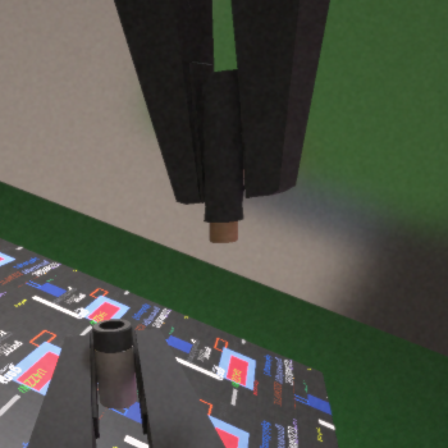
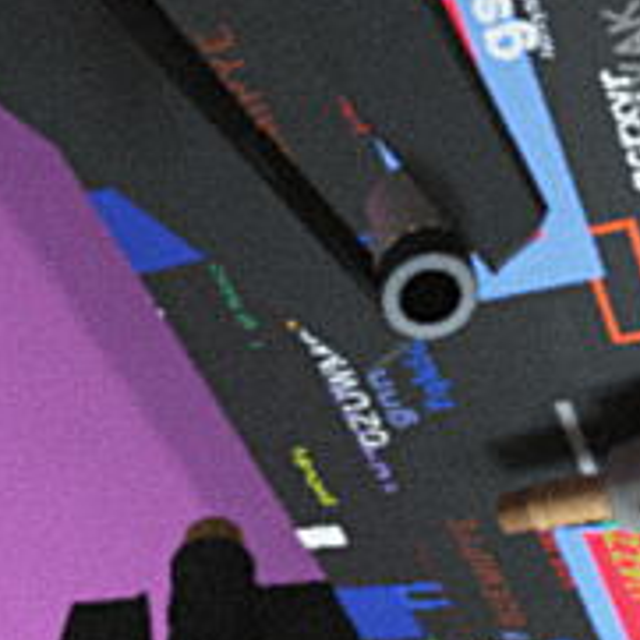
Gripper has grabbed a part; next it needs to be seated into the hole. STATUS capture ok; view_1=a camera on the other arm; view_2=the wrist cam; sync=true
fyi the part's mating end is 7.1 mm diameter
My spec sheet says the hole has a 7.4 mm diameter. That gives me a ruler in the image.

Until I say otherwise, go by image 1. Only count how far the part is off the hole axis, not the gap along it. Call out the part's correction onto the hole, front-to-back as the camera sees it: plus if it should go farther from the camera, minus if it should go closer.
+1.4 mm
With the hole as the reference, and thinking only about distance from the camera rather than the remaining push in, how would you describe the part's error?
Closer to the camera than the target
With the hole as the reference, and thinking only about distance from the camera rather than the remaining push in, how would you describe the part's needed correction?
Further from the camera
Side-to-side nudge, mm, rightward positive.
-30.4 mm
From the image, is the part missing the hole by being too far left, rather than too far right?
No
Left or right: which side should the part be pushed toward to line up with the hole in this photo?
left
